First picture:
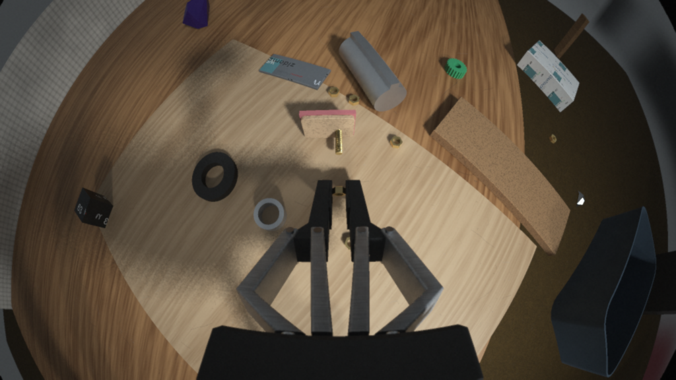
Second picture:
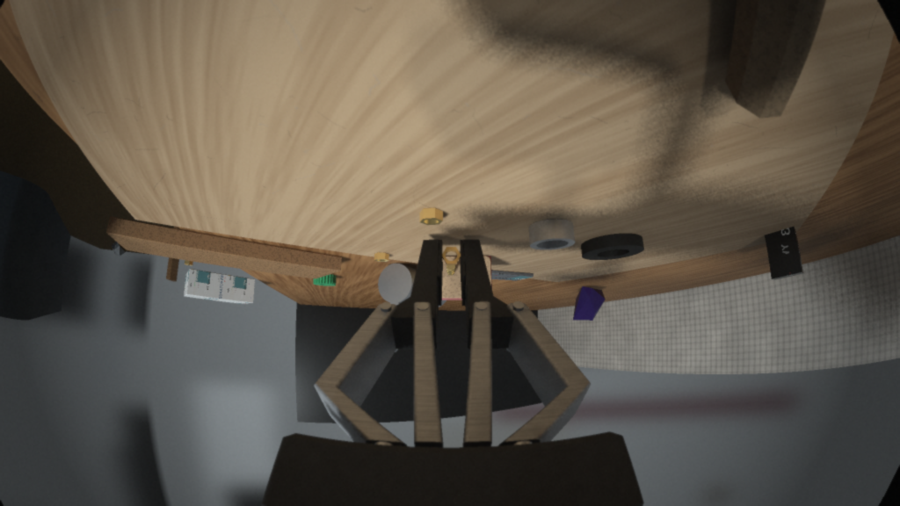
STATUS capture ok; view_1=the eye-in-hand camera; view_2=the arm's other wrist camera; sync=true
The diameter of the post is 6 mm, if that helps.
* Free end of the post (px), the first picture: (338, 153)
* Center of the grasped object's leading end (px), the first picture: (339, 188)
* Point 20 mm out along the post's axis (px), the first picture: (339, 176)
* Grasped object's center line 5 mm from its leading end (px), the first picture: (339, 194)
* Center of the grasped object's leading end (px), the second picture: (451, 257)
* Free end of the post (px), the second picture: (450, 266)
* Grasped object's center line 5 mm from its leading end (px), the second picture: (451, 255)
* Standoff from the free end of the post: 29.3 mm
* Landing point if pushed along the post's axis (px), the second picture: (451, 266)
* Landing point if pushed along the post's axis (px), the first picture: (338, 153)

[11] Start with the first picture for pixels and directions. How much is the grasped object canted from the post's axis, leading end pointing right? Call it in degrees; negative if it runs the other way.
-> 0.0

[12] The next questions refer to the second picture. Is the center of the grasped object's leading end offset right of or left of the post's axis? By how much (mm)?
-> Right, 0.2 mm
